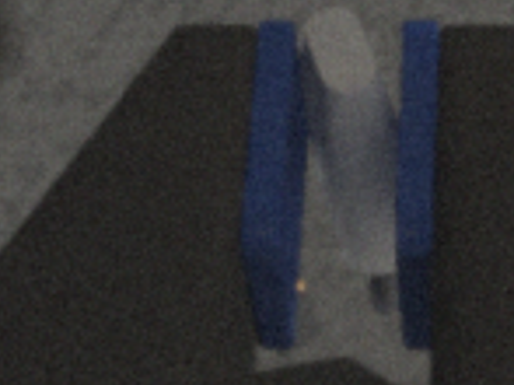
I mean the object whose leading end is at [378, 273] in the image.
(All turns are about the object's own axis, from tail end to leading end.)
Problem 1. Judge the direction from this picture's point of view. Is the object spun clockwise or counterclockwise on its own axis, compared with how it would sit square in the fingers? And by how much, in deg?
19.0° counterclockwise
